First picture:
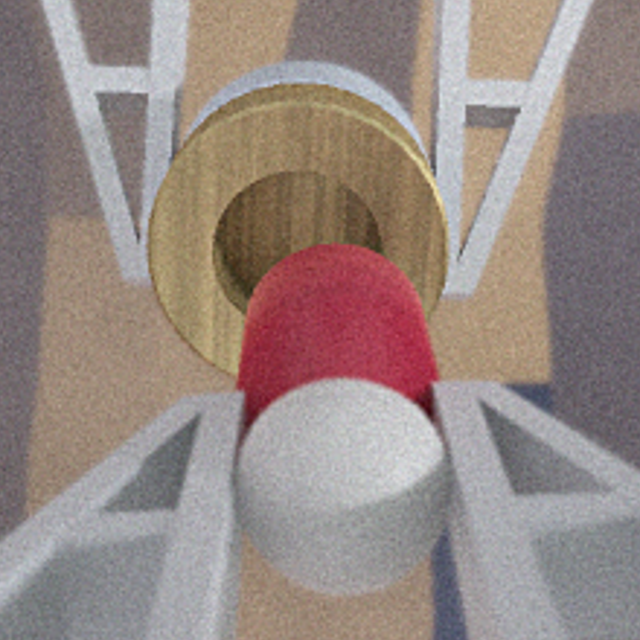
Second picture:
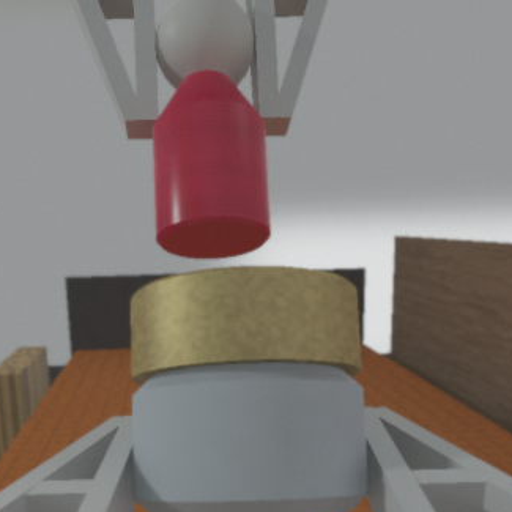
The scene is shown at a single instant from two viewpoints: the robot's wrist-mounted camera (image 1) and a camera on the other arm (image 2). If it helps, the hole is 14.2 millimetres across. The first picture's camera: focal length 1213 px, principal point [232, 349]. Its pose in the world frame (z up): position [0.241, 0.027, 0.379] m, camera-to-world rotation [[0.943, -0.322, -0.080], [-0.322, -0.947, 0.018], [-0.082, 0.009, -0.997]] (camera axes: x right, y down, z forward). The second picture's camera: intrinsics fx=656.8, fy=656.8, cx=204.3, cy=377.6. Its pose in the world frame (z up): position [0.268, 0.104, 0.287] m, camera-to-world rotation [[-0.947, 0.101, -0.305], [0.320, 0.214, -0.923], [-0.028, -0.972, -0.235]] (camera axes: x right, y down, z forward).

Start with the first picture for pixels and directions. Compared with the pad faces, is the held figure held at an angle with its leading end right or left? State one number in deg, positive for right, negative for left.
0
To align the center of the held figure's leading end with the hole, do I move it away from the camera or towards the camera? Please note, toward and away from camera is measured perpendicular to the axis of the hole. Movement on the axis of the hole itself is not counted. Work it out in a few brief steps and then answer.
The first picture: leading end at [334, 327], hole at [296, 254]
The second picture: leading end at [213, 242], hole at [242, 297]
Let g be the gap along the axis, d the offset away from the first picture's camera, and s the offset to the right in the first picture
s ≈ 3.2 mm
In the first picture it looks 5.5 mm out along the axis: 0.29 g + 0.95 d - 0.05 s = 5.5
In the second picture it looks 6.8 mm out along the axis: 0.97 g - 0.25 d + 0.01 s = 6.8
Solving: g = 7.9 mm, d = 3.5 mm
Answer: Towards
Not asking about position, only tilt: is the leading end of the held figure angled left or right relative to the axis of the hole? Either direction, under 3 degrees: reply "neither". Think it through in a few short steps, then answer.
Leading end at [334, 327]
30 mm back along its center line: [344, 521]
If it were straight, that would be at [338, 518]
The difference has a component of 6.6 px right
At about 18.21 px/mm, that's 6.6 / 18.21 = 0.4 mm
Its back end leans asin(0.4 / 30) = 1° that way, so its leading end points left
Answer: neither
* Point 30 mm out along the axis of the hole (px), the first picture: [286, 400]
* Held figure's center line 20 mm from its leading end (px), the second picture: [206, 88]
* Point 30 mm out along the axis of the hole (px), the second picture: [233, 54]
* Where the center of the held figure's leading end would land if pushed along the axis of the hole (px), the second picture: [215, 305]
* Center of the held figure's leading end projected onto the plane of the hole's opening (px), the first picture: [333, 294]
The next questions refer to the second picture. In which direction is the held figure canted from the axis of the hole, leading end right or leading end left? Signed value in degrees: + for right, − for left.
1
